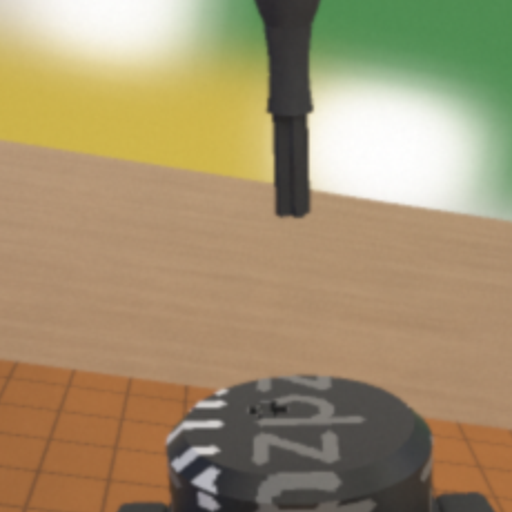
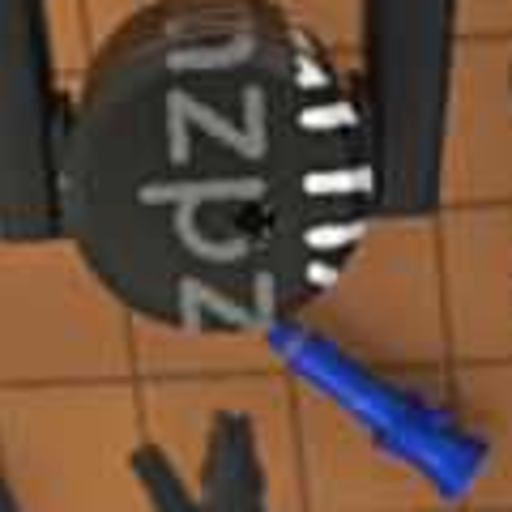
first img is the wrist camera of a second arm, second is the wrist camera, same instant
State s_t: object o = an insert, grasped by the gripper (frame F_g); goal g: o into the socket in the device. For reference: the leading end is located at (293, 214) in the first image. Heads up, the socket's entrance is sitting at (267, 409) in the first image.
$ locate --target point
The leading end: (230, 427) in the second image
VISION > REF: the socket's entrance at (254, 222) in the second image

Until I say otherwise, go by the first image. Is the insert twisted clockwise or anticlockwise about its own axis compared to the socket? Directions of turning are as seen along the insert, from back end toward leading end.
anticlockwise
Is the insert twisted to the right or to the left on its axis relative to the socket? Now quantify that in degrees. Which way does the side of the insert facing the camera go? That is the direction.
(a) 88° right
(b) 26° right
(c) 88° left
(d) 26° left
b
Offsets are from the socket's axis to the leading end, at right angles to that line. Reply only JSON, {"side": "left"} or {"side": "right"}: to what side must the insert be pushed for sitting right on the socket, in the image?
{"side": "left"}
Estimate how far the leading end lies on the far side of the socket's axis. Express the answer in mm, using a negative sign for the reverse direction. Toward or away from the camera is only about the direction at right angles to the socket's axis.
14.8
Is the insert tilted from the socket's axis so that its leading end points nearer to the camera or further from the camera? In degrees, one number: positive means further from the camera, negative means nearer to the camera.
1
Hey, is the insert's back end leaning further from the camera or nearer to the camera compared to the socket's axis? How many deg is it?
1° nearer
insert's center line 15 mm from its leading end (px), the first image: (289, 102)
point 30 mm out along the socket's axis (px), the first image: (257, 180)
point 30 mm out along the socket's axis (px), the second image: (266, 308)
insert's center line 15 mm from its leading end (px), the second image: (232, 484)
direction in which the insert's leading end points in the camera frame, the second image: [0.02, -0.28, 0.96]
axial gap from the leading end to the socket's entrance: 22.1 mm
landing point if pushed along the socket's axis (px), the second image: (225, 353)
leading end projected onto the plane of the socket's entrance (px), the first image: (298, 364)
